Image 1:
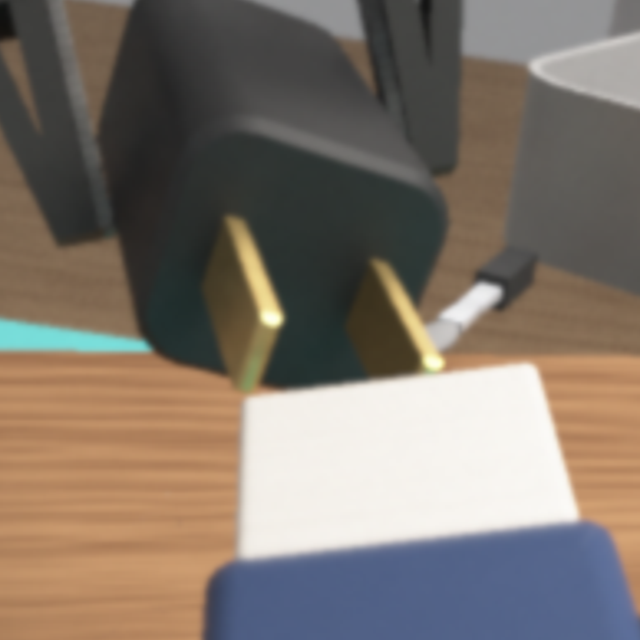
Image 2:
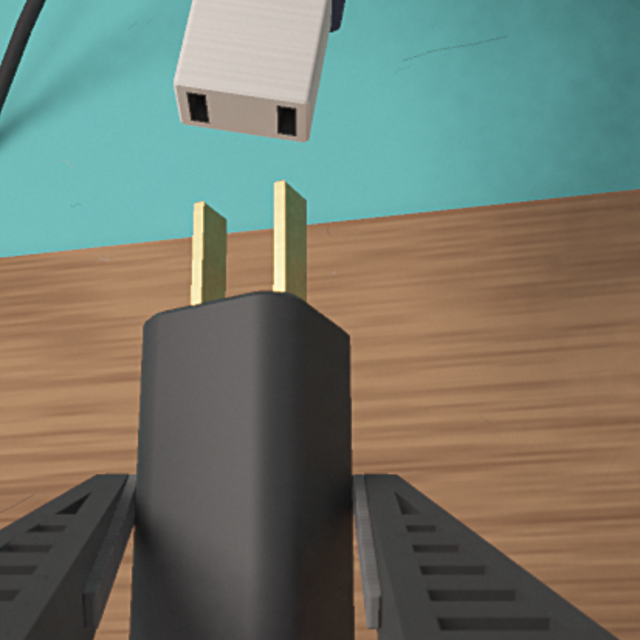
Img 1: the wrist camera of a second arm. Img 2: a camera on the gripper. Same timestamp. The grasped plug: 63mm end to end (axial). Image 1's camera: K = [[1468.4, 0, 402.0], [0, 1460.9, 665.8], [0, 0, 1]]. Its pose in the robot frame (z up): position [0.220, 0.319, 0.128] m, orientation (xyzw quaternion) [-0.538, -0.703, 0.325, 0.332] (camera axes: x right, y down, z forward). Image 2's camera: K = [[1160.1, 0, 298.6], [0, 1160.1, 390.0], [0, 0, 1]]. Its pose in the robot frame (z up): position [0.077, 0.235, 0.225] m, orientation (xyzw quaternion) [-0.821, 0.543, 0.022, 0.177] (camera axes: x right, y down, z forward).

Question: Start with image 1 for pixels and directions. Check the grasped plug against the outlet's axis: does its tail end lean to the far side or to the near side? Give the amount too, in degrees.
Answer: 0 degrees
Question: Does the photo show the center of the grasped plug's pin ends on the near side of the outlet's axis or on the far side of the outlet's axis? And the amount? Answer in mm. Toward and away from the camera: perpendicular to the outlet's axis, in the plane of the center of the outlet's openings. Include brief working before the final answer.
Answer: Image 1: tip at (340, 378), outlet at (395, 452)
Image 2: tip at (250, 199), outlet at (242, 114)
Let g be the gap along the axis, d the offset away from image 1's camera, and s the offset to the right in image 1
s ≈ -3.3 mm
In image 1 it looks 5.8 mm out along the axis: 0.52 g - 0.85 d - 0.03 s = 5.8
In image 2 it looks 10.9 mm out along the axis: 0.86 g + 0.5 d + 0.09 s = 10.9
Solving: g = 12.5 mm, d = 0.9 mm
=> far side, 0.9 mm
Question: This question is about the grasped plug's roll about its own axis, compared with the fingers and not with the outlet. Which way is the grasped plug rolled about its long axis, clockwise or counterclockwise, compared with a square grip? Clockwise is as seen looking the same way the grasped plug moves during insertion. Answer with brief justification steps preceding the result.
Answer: Across its tip, its midline runs from (248, 354) to (427, 401)
Square in the fingers, that would run from (244, 398) to (434, 359)
So it's rolled about 28° counterclockwise
=> counterclockwise
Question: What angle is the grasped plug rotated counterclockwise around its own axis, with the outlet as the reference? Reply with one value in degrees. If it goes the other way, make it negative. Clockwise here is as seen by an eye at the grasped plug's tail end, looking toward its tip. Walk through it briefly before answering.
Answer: Across its tip, its midline runs from (248, 354) to (427, 401)
Matched to the outlet, that would run from (244, 398) to (434, 359)
So it's rolled about 28° counterclockwise
=> 28
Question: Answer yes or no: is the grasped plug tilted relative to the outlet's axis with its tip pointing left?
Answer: no
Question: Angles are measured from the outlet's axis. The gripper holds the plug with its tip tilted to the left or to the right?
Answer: The tip is tilted to the right.
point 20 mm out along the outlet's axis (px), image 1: (379, 316)
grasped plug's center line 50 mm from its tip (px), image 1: (239, 145)
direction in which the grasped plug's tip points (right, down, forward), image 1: [0.23, 0.61, -0.76]
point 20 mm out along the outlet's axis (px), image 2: (215, 242)
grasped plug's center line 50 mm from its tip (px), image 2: (244, 560)
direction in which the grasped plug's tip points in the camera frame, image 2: [0.00, -0.95, 0.31]
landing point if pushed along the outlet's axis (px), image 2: (266, 121)
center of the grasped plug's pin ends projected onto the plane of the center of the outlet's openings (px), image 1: (346, 469)
